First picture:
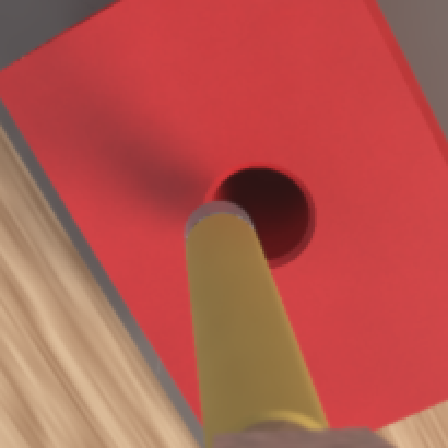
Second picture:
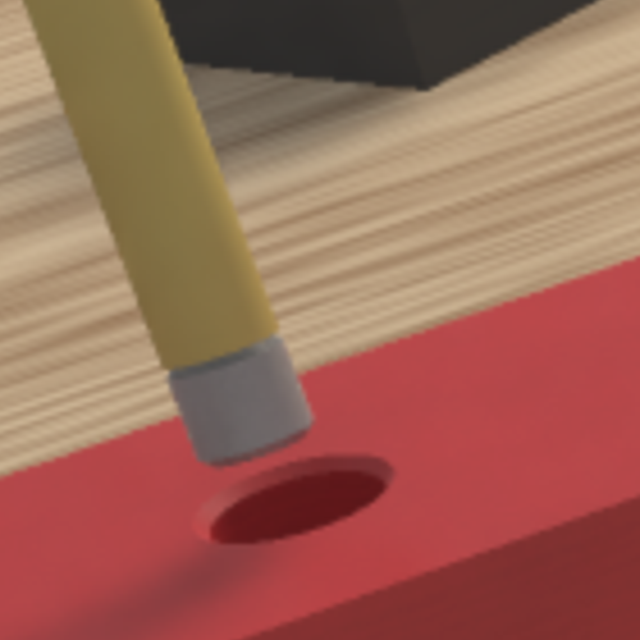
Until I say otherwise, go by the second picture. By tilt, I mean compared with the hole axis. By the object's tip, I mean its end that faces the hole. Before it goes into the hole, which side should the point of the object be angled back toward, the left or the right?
It should be angled back toward the left.
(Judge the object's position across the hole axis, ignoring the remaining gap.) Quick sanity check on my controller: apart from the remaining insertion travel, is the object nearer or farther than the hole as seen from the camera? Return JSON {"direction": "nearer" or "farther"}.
{"direction": "nearer"}
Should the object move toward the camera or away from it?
away
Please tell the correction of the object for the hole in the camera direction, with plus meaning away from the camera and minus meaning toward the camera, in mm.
+6 mm
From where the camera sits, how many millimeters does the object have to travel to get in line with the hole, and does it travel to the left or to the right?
2 mm, to the right
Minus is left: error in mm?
-2 mm
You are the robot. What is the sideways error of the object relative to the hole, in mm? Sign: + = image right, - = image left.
-2 mm
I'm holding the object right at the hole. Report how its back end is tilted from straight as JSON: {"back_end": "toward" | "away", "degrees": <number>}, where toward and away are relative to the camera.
{"back_end": "away", "degrees": 12.0}
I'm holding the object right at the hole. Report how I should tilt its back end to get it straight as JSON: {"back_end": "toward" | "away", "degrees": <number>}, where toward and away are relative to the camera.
{"back_end": "toward", "degrees": 12.0}
